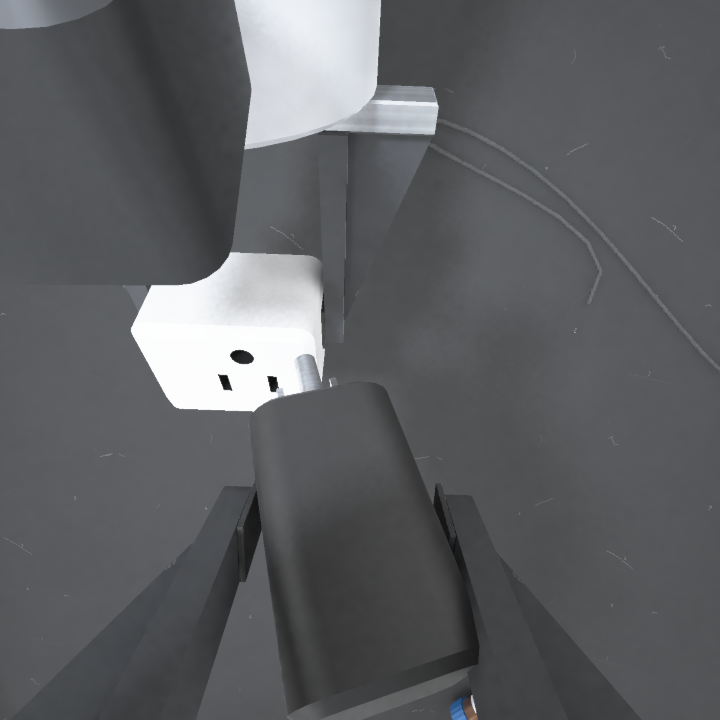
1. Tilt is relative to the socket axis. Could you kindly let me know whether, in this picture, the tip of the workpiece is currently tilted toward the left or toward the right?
The tip is tilted toward the left.

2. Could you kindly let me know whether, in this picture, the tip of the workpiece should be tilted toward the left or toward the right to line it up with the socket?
The tip should be tilted toward the right.

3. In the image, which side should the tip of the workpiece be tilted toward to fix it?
Right

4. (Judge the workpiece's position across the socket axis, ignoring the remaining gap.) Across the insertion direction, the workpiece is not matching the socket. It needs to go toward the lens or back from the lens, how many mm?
Back from the lens, 11 mm.

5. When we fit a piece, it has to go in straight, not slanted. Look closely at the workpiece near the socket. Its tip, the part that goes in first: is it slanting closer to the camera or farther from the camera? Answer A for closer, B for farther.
B

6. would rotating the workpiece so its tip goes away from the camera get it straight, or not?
no

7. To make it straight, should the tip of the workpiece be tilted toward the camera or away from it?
The tip should be tilted 7° toward the camera.

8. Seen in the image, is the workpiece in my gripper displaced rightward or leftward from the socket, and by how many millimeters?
Rightward, 14 mm

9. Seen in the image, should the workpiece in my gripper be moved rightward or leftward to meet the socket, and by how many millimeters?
Leftward, 14 mm
